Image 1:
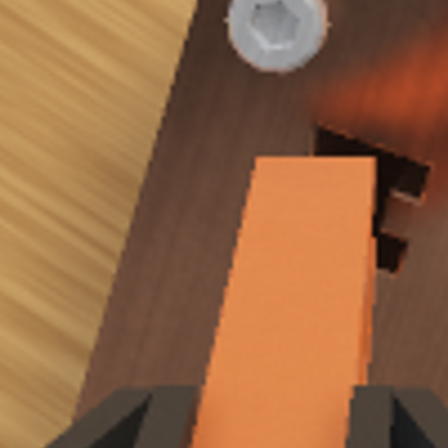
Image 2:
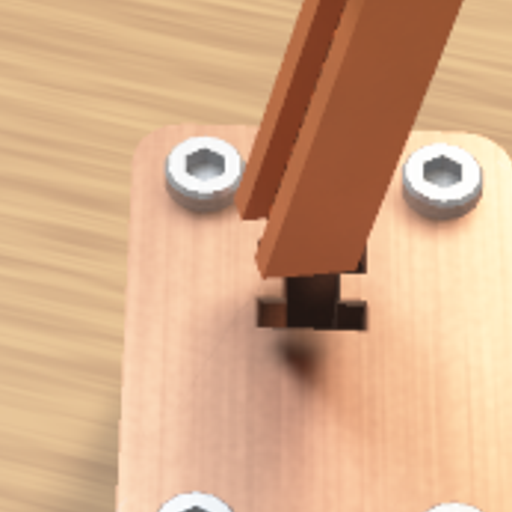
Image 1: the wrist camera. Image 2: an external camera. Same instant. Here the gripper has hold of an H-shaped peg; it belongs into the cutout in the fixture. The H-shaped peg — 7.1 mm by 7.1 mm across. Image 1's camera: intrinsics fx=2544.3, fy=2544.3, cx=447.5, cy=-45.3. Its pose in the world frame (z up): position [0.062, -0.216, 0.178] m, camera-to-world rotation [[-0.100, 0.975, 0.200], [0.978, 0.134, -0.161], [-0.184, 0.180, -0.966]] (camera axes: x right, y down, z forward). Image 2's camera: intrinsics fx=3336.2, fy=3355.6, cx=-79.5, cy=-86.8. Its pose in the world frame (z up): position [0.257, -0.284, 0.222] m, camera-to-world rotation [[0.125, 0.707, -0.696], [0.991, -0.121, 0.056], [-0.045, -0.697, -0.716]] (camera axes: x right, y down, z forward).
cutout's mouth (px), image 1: (356, 201)
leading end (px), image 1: (316, 211)
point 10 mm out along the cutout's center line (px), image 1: (319, 247)
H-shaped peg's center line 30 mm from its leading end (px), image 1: (286, 416)
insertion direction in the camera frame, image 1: [0.18, -0.18, 0.97]
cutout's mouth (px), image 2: (311, 285)
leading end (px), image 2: (294, 235)
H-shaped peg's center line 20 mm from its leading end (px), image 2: (361, 54)
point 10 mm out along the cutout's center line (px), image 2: (317, 197)
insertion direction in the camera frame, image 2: [0.04, 0.70, 0.72]
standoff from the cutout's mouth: 5 mm
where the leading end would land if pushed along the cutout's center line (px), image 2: (291, 280)
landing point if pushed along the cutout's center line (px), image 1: (336, 188)
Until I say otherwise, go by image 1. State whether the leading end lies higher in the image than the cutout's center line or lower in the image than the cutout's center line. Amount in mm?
higher, 1 mm
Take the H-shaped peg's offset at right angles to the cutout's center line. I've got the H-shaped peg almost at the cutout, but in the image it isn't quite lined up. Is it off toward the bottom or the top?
top
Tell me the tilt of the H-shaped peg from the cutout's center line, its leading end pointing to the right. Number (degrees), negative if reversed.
-11
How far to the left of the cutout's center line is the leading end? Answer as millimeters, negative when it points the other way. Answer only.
1
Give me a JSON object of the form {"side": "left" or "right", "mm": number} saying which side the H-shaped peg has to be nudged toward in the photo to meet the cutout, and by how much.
{"side": "right", "mm": 1}
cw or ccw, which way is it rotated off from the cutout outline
ccw
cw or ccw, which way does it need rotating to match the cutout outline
cw
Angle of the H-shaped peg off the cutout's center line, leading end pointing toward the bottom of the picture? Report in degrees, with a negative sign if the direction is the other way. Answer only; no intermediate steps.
-3
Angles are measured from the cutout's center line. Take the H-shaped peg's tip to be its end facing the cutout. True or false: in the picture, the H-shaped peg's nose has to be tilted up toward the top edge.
False
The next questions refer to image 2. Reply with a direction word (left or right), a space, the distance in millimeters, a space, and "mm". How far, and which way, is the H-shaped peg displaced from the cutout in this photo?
left 1 mm
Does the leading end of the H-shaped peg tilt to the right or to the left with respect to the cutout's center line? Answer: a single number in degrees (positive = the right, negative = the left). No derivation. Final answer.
-11
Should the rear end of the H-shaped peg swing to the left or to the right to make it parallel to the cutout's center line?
left
